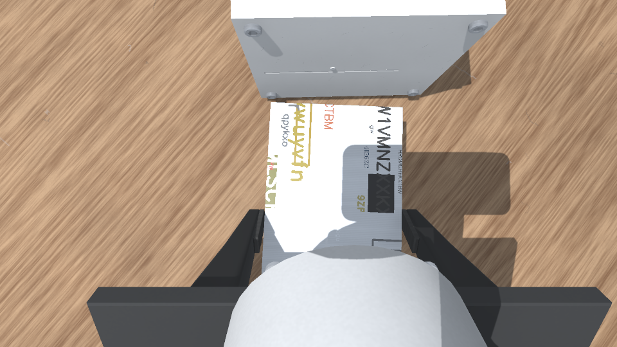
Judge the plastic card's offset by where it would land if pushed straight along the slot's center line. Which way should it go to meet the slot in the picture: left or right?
Left
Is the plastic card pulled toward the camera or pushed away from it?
pushed
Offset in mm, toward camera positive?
-3.2 mm
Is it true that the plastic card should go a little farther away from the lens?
No
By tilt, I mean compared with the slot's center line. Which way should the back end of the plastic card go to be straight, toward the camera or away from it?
Away from the camera, by 2°.
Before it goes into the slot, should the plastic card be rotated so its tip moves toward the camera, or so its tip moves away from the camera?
It should be rotated so its tip moves toward the camera.
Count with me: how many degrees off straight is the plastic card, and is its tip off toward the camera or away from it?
2 degrees, away from the camera.
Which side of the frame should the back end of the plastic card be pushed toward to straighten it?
Right
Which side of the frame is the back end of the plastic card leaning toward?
Left
